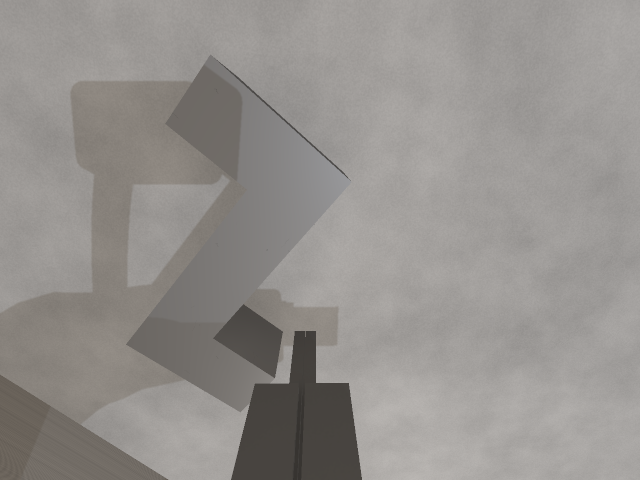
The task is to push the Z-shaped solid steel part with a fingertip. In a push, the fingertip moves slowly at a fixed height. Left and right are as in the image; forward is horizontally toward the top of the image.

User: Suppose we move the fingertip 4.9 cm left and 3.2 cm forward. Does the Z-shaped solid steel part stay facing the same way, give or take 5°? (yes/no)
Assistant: no
